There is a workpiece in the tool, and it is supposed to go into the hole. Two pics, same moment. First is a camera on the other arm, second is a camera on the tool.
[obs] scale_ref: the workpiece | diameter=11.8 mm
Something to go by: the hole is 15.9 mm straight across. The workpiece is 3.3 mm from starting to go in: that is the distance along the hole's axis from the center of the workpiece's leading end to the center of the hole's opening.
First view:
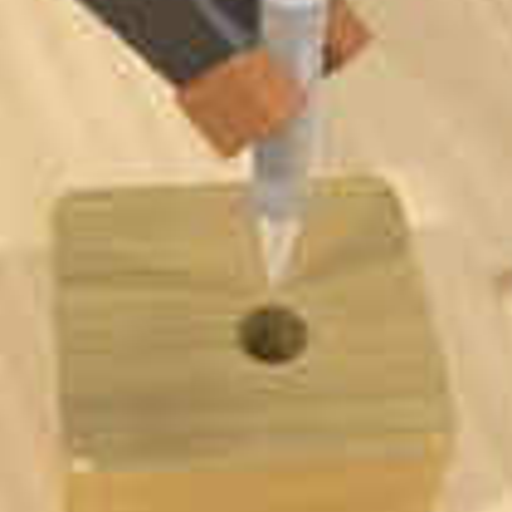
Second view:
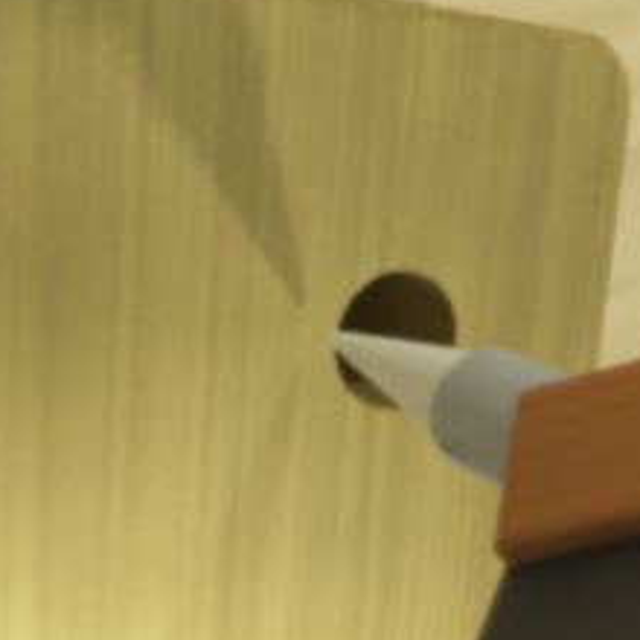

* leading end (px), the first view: (273, 285)
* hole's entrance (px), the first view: (272, 334)
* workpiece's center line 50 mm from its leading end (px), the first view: (285, 115)
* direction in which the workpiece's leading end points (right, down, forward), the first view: [0.00, 0.66, 0.75]
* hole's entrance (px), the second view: (398, 341)
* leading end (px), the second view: (330, 336)
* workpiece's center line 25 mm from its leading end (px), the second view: (475, 403)
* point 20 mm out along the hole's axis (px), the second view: (511, 384)
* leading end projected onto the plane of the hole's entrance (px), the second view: (313, 329)
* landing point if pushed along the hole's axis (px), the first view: (272, 295)

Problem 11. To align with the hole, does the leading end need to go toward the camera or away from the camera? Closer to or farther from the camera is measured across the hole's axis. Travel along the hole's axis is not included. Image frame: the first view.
toward

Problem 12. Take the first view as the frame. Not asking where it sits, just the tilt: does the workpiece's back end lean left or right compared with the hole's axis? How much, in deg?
left, 2 degrees

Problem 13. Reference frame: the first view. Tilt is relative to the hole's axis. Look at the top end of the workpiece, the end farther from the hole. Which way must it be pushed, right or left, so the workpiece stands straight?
Right

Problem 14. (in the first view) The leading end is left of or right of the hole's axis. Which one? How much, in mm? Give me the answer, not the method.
left, 1 mm

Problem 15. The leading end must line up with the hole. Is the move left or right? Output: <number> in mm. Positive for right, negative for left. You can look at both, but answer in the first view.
+1

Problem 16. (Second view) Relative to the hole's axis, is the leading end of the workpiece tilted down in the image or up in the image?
up

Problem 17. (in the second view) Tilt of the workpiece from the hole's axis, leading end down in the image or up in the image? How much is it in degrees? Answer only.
up, 2 degrees
